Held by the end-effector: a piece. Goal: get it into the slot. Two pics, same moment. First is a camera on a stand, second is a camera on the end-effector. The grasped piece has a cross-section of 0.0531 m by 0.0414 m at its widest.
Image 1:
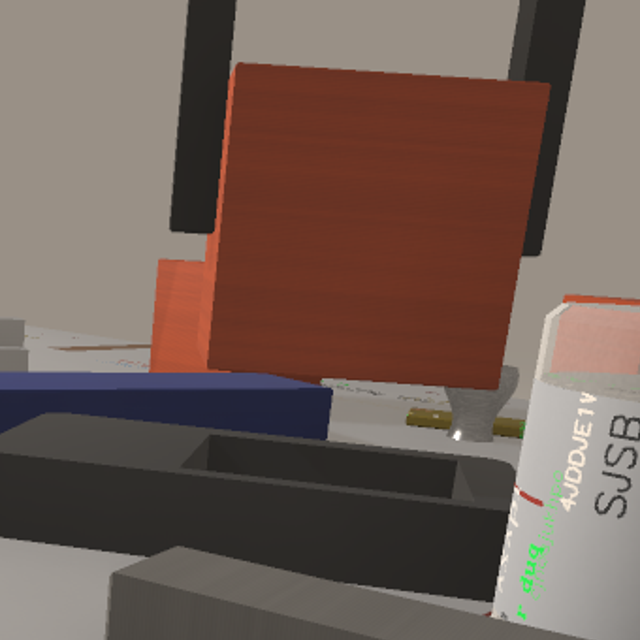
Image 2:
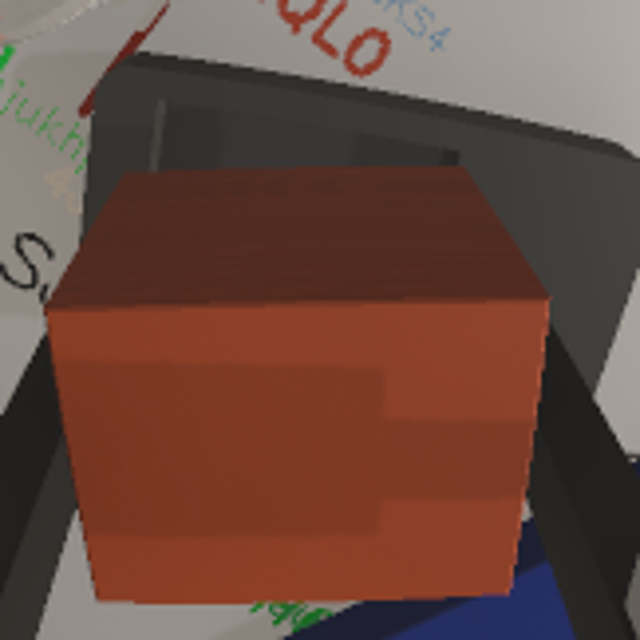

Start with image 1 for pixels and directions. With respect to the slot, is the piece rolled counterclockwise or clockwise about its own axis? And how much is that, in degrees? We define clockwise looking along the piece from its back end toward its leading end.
11 degrees counterclockwise
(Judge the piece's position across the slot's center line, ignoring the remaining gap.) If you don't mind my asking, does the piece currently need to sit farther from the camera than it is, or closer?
closer
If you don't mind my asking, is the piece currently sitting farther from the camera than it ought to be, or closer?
farther
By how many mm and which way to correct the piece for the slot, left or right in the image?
1.3 mm right
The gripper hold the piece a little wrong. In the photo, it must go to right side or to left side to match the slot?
Right side
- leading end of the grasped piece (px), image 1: [333, 367]
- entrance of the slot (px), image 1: [327, 464]
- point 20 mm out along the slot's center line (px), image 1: [340, 364]
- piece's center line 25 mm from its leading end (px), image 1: [350, 238]
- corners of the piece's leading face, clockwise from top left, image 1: [196, 348], [439, 366], [498, 391], [206, 369]
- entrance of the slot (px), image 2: [290, 235]
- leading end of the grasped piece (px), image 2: [296, 288]
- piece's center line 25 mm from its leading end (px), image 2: [298, 359]
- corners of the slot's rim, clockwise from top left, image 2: [158, 99], [461, 151], [408, 360], [131, 317]
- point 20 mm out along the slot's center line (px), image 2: [290, 277]
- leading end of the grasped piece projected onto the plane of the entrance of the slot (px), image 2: [295, 247]
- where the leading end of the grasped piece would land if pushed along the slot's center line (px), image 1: [321, 461]
